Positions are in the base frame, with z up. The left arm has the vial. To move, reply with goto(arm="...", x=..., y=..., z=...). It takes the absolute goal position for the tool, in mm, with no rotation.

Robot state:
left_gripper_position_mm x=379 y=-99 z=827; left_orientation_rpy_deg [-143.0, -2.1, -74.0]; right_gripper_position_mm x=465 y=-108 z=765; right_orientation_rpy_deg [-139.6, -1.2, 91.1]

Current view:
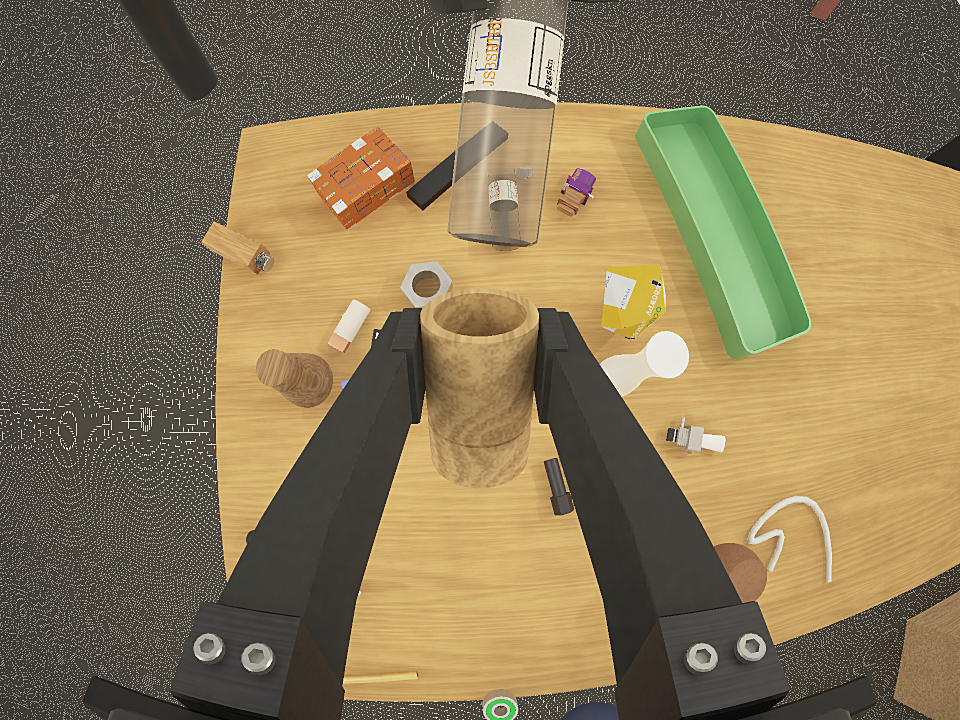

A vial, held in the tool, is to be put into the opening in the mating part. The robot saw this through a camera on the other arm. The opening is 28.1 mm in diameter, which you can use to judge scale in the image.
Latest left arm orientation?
[-143.0, -2.1, -74.0]
